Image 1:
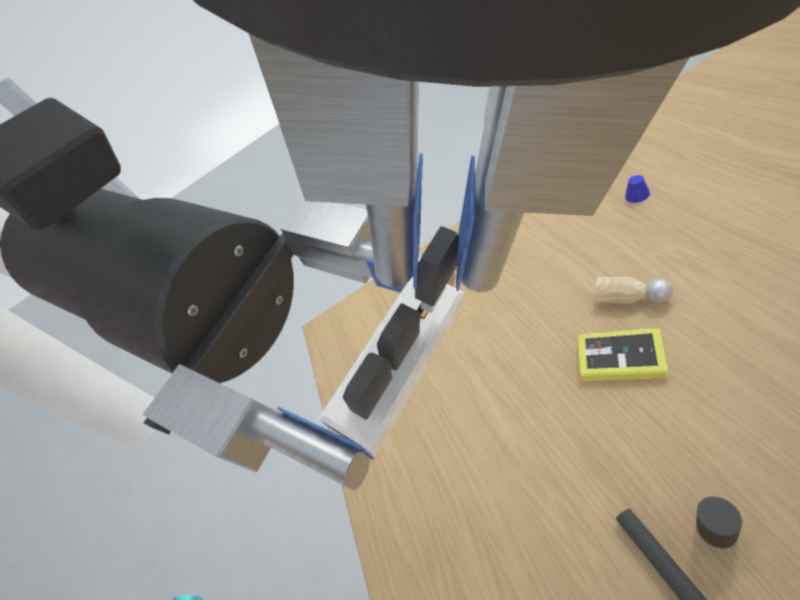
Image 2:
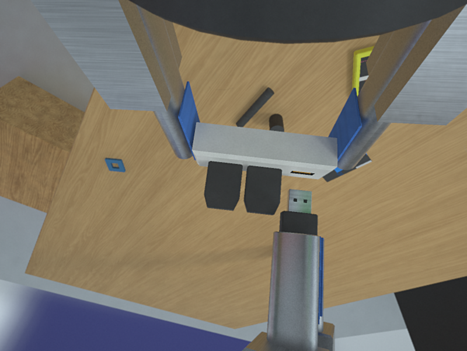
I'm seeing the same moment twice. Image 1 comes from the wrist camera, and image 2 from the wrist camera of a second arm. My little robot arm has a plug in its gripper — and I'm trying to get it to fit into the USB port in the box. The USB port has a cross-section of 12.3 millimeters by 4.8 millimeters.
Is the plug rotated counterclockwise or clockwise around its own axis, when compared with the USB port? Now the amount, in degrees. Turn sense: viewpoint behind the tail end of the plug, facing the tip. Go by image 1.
Counterclockwise, 1°
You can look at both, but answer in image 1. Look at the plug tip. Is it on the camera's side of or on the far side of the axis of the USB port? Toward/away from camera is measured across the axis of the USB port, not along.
Camera's side
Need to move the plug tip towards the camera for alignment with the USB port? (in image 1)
No
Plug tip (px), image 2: [299, 190]
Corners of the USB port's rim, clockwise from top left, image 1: [428, 290], [438, 296], [423, 320], [413, 314]
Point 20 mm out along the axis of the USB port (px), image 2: [300, 210]
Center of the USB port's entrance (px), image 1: [426, 305]
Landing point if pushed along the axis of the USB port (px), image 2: [300, 174]
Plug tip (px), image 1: [433, 298]
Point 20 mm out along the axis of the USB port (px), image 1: [427, 280]
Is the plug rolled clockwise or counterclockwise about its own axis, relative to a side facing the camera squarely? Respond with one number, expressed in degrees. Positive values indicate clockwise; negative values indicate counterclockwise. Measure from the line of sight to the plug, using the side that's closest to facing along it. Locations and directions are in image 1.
+22
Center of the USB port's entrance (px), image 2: [302, 173]
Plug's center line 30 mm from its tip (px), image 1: [438, 255]
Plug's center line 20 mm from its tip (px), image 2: [297, 228]
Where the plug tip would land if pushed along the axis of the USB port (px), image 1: [432, 308]
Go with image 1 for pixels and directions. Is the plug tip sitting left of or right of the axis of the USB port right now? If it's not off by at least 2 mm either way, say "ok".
Right
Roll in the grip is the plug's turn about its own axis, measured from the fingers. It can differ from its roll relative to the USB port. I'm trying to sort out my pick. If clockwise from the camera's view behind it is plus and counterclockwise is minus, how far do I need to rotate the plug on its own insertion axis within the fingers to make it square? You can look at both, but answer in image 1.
-24°
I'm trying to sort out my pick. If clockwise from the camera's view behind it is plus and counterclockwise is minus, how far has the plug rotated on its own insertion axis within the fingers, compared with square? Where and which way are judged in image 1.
24°
